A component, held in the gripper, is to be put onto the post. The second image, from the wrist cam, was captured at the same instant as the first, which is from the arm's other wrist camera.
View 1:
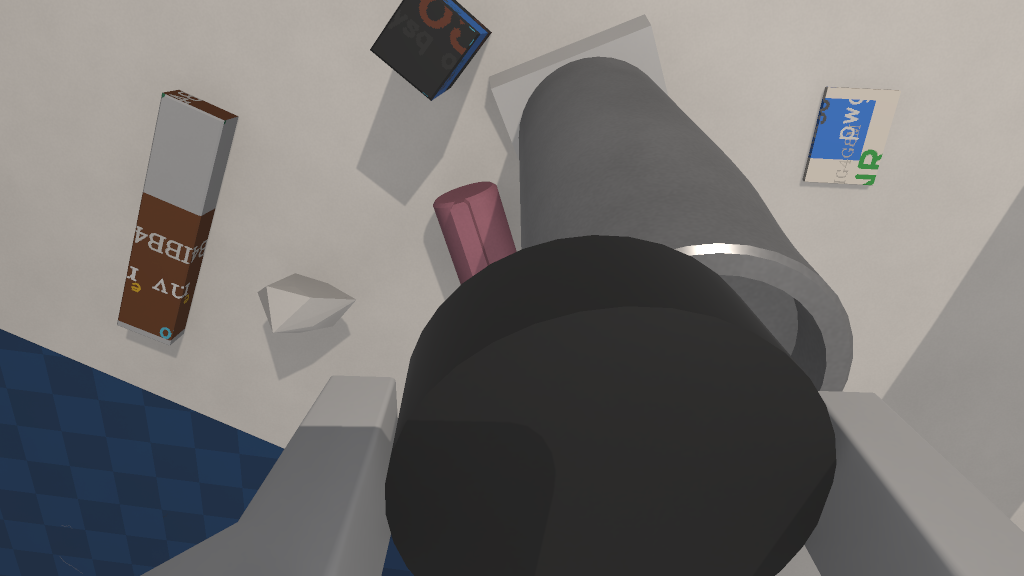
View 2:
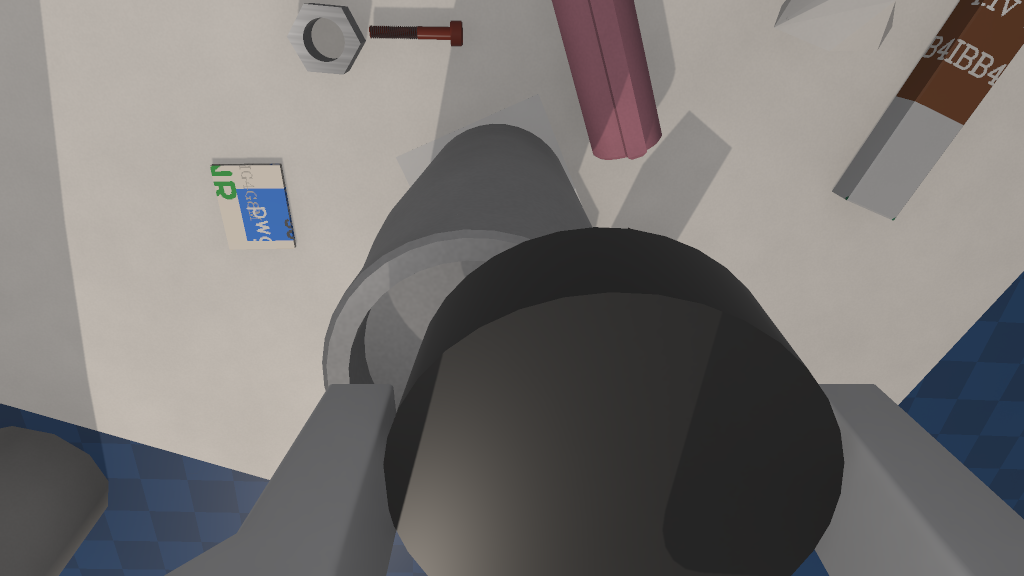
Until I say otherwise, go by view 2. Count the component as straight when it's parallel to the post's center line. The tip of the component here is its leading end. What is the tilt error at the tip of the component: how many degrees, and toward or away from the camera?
4° toward the camera
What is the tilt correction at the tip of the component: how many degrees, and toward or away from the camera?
4° away from the camera
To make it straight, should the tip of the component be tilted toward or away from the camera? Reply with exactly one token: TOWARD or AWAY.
AWAY
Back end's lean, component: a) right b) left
b
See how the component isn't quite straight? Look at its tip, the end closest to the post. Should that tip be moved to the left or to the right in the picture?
Left
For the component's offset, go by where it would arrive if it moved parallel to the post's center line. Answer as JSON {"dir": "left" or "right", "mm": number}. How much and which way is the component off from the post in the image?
{"dir": "right", "mm": 17.2}
